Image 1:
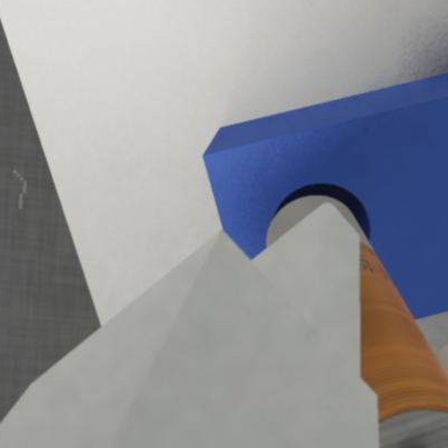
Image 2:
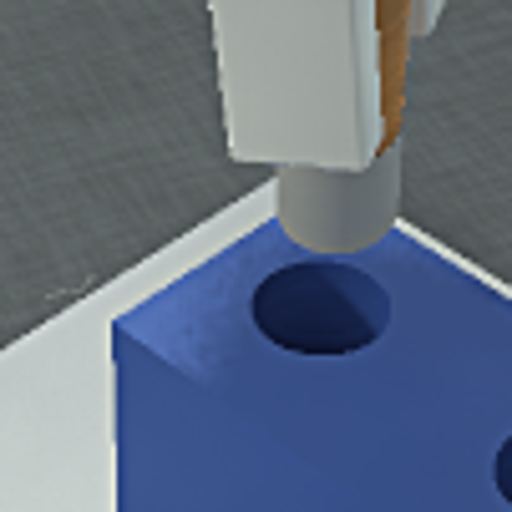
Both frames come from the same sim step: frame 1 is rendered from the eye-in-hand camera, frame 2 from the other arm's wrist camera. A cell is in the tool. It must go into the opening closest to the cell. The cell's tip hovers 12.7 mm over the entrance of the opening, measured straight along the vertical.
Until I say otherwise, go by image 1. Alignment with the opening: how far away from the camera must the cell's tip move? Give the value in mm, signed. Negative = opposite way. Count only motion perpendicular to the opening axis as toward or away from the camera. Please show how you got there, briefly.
Image 1: tip at (312, 237), opening at (321, 232)
Image 2: tip at (337, 207), opening at (320, 307)
Let g be the gap along the axis, d the offset away from image 1's camera, and s the offset to the right in image 1
s ≈ -1.5 mm
In image 1 it looks 0.6 mm out along the axis: 0.28 g + 0.96 d + 0.02 s = 0.6
In image 2 it looks 11.6 mm out along the axis: 0.75 g - 0.48 d - 0.46 s = 11.6
Solving: g = 12.6 mm, d = -3.0 mm
=> 3.0

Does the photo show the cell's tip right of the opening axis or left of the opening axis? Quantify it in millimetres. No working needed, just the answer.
1.5 mm left

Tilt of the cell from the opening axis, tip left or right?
Left

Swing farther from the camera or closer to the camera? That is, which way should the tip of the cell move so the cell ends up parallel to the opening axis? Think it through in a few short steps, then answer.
If it were straight, the cell would be seen about 16° from end-on
It's seen about 27° from end-on
Its rear end leans 27 - 16 = 11° farther from the camera, so its tip points closer to the camera
=> Farther
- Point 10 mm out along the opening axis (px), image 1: (324, 249)
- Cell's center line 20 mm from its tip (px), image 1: (340, 303)
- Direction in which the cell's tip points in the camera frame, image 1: [-0.22, -0.35, 0.91]
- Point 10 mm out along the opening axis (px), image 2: (325, 242)
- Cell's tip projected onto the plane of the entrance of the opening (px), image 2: (330, 290)
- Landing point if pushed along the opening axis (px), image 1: (309, 217)

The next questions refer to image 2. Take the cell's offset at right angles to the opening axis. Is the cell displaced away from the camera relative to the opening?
Yes

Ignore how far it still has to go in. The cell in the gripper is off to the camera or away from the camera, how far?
Away from the camera, 3.2 mm.

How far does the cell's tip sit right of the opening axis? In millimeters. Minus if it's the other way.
1.0

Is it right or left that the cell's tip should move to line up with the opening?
Left
